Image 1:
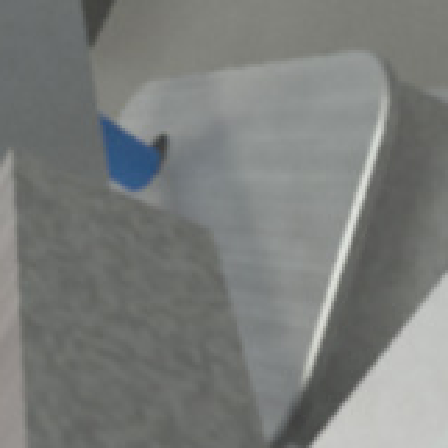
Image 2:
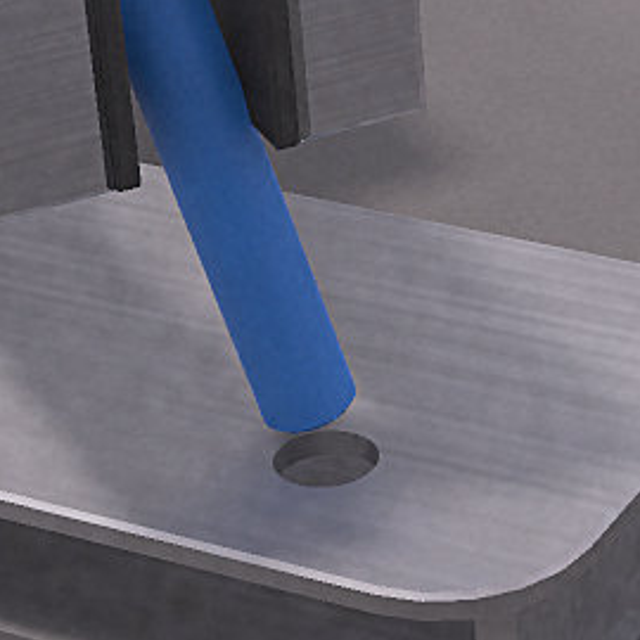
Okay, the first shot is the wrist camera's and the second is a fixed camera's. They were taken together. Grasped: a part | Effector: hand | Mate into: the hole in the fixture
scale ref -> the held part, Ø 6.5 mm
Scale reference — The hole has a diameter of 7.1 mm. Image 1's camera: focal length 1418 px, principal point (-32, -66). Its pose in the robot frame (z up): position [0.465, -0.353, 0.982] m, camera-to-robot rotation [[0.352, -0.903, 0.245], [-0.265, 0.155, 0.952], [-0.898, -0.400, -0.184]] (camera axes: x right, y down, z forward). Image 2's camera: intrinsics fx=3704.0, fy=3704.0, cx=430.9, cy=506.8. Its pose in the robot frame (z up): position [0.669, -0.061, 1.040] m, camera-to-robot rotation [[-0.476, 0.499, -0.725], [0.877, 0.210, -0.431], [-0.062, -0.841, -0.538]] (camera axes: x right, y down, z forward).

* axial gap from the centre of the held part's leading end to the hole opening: 2 mm
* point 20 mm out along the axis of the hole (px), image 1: (23, 101)
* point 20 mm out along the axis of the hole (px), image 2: (301, 188)
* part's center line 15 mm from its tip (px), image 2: (238, 219)
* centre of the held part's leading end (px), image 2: (311, 408)
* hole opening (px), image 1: (155, 157)

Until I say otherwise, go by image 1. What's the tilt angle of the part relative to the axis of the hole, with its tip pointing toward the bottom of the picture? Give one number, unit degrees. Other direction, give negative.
+9.2

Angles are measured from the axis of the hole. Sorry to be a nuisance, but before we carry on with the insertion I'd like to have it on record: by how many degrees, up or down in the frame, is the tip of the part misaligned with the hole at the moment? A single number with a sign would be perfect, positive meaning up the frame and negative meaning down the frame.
-9.2°
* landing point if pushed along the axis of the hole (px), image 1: (156, 177)
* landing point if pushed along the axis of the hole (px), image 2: (313, 430)
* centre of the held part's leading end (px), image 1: (144, 172)
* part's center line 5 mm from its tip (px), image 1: (116, 153)
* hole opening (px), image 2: (326, 458)

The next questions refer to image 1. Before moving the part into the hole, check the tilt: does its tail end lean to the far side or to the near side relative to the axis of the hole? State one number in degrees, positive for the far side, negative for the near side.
-10.2
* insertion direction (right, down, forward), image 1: [0.90, 0.40, 0.18]
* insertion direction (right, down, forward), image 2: [0.06, 0.84, 0.54]

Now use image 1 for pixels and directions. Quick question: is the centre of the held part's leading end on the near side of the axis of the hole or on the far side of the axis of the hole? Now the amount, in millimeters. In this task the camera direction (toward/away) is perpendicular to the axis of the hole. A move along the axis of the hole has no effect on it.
near side, 3 mm

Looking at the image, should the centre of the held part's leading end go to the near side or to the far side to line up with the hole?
far side

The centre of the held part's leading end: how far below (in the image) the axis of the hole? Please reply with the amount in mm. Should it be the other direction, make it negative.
+2

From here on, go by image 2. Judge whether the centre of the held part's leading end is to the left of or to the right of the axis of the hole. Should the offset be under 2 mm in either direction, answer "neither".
neither

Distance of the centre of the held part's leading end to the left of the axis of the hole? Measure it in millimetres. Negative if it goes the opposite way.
+1
